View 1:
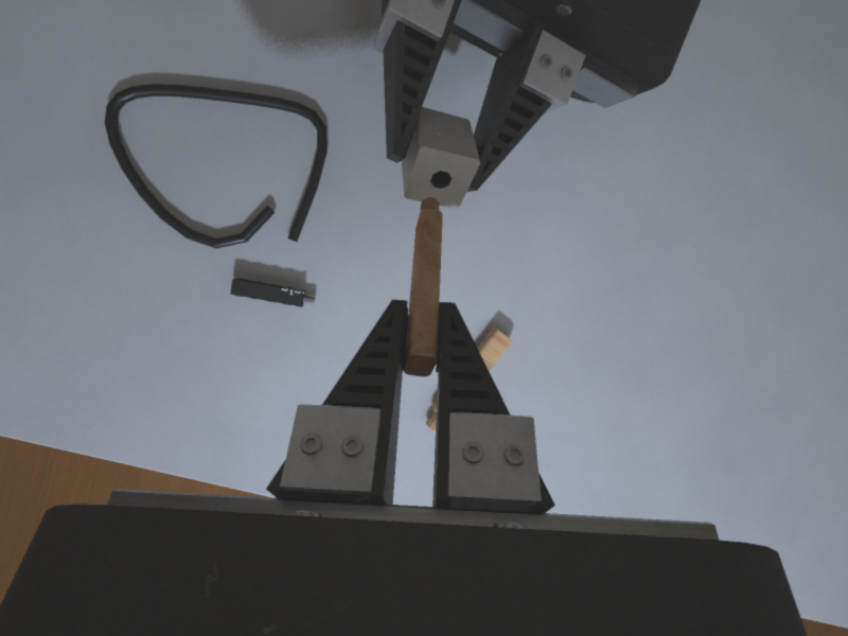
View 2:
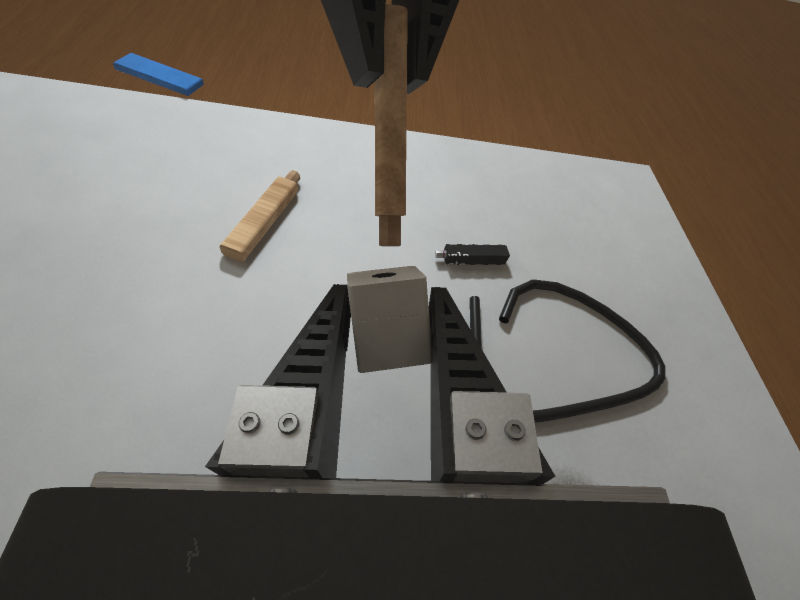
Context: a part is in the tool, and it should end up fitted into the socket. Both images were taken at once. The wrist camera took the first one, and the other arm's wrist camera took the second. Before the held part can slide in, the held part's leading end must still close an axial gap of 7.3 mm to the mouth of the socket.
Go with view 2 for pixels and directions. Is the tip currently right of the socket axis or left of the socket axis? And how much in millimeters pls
Right, 2.4 mm
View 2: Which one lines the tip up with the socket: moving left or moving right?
Left
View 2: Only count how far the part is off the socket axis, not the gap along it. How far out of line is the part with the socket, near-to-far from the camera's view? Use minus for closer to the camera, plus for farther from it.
+5.1 mm
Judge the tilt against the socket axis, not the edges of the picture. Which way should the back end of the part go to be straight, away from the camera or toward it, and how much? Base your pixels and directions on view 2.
Toward the camera, 5 degrees.
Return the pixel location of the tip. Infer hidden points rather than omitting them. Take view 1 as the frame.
(430, 203)
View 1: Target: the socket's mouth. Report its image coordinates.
(440, 179)
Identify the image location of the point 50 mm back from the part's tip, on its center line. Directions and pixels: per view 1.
(422, 331)
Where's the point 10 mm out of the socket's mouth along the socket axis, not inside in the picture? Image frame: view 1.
(443, 199)
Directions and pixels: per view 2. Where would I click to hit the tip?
(389, 246)
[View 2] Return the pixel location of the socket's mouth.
(384, 275)
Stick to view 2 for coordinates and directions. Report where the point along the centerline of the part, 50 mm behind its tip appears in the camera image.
(390, 59)
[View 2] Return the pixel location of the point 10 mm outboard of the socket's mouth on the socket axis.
(380, 239)
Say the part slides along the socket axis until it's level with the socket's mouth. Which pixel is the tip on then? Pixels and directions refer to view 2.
(392, 271)
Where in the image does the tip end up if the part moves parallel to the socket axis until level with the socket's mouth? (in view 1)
(428, 189)
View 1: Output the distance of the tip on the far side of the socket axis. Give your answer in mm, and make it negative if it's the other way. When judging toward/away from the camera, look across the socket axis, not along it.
3.2
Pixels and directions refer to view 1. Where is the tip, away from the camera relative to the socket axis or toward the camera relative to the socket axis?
Away
